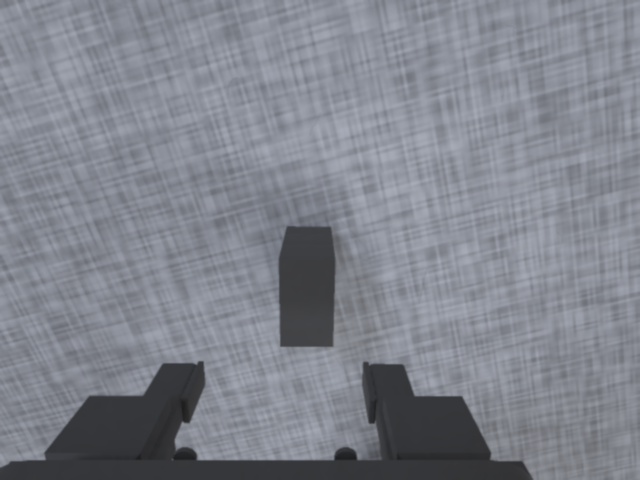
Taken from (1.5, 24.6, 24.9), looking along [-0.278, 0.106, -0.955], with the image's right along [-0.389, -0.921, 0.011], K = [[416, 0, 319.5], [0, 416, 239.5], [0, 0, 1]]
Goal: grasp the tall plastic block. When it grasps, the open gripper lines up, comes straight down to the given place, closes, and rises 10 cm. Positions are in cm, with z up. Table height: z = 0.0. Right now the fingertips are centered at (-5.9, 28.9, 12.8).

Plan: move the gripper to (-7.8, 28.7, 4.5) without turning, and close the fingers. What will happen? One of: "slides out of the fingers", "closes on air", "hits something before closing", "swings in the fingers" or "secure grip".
secure grip

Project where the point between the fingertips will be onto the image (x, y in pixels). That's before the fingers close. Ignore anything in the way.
(313, 307)

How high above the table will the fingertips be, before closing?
4.5 cm

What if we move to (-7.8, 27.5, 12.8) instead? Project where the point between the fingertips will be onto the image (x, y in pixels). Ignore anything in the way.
(342, 402)

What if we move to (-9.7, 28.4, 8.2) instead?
(333, 373)

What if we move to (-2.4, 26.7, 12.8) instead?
(300, 259)

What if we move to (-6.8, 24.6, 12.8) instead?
(412, 349)
